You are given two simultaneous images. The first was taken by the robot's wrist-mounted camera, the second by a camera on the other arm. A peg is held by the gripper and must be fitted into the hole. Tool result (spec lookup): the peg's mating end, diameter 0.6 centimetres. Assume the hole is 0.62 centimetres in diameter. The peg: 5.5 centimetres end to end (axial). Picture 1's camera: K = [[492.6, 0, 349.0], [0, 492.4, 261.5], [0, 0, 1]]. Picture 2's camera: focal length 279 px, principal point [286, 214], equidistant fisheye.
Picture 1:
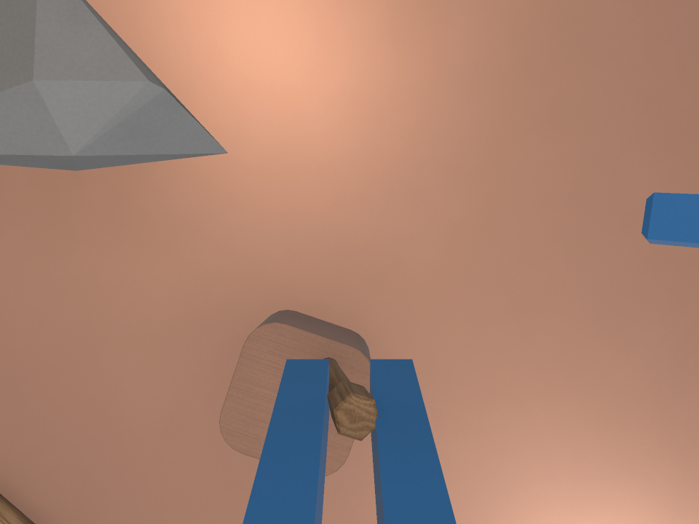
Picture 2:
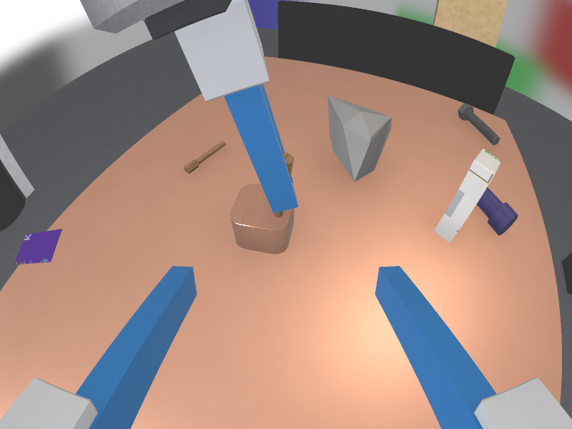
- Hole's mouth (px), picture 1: [328, 367]
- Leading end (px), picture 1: [328, 368]
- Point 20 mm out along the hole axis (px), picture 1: [325, 386]
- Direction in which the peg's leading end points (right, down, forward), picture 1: [-0.14, 0.04, 0.99]
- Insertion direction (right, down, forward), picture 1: [0.00, -0.03, 1.00]
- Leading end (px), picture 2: [278, 213]
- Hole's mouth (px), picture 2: [278, 213]
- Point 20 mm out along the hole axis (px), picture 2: [278, 193]
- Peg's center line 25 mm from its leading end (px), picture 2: [281, 191]
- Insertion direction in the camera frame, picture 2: [0.00, 0.65, 0.76]
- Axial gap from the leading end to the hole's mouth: 0.6 mm
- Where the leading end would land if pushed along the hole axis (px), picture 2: [278, 213]
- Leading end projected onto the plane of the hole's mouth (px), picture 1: [328, 367]
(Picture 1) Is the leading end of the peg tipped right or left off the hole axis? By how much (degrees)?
8 degrees left
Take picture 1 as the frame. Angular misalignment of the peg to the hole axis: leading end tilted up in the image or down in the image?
Down
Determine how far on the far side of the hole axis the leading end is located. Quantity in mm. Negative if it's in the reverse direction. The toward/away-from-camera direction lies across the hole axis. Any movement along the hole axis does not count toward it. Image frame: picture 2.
0.0
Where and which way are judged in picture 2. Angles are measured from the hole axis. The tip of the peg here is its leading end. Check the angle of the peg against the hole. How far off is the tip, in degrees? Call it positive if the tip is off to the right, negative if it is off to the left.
-5°
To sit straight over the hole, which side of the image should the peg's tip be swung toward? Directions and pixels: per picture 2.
Right
